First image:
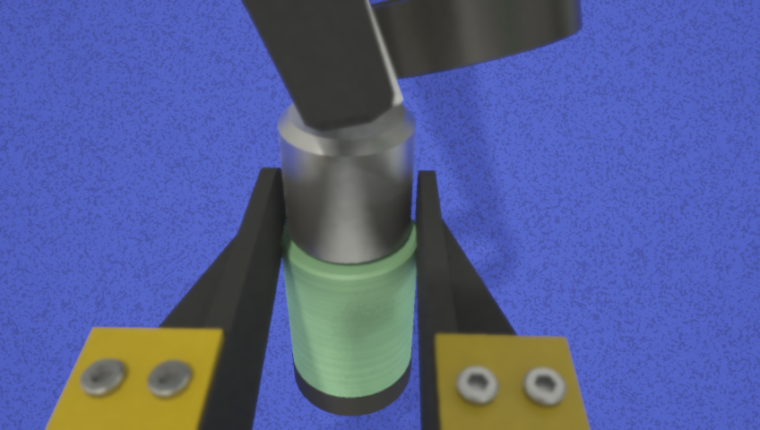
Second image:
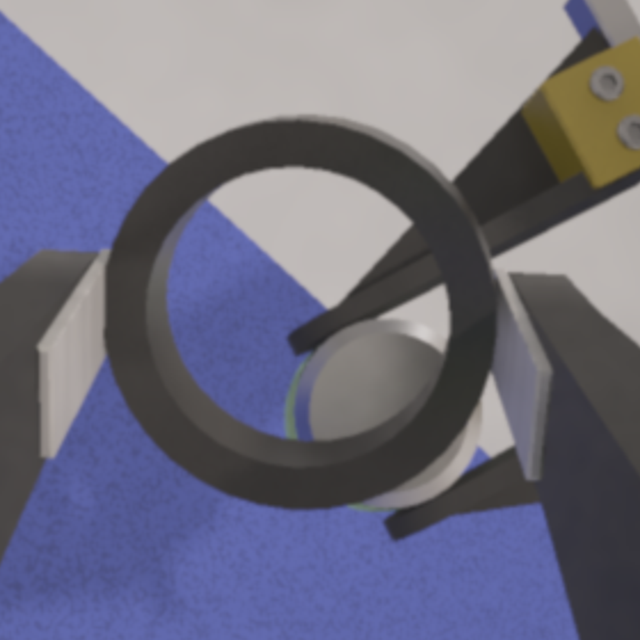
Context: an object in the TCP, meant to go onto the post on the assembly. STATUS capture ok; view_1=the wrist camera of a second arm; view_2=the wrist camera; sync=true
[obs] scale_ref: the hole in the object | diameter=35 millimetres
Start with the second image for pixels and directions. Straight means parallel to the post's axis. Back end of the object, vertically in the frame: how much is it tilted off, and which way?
19°, down
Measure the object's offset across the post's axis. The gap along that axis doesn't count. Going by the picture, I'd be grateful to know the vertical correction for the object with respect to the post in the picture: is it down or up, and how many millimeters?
Down, 13 mm
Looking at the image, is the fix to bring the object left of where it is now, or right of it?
The fix is to bring it right.
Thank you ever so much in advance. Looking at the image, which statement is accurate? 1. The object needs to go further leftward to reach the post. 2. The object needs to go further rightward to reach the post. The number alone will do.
2
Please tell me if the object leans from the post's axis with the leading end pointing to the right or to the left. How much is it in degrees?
right, 8°
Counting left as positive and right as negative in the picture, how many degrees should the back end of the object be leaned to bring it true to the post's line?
-8°
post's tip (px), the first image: (346,110)
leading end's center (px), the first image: (442,52)
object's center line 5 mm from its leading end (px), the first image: (437,22)
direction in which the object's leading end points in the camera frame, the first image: [0.20, 0.92, 0.34]
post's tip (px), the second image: (389,411)
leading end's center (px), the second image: (307,303)
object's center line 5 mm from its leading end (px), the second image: (301,311)
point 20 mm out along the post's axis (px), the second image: (400,406)
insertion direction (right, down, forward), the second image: [-0.02, 0.14, 0.99]
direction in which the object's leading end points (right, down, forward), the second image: [0.12, -0.19, 0.97]
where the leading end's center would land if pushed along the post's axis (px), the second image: (307,311)
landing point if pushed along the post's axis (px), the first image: (438,104)
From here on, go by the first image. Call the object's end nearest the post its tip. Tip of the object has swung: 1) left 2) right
2
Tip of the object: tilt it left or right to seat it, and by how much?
Left by 13°
